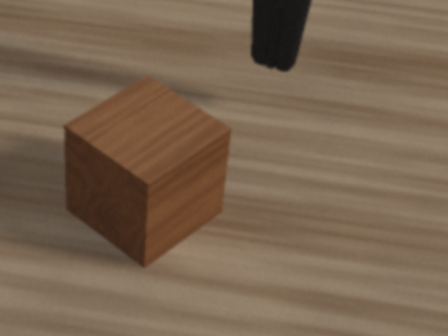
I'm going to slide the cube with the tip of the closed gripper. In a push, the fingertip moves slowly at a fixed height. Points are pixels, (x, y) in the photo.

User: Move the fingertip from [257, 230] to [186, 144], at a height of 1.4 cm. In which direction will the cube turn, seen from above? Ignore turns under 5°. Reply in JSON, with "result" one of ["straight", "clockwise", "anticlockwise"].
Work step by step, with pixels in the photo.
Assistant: In the photo, it goes mostly up.
The center of mass is at [145, 170].
The push's line passes right of the center of mass.
Pushing up, right of the center of mass, turns it counterclockwise.
Answer: {"result": "anticlockwise"}
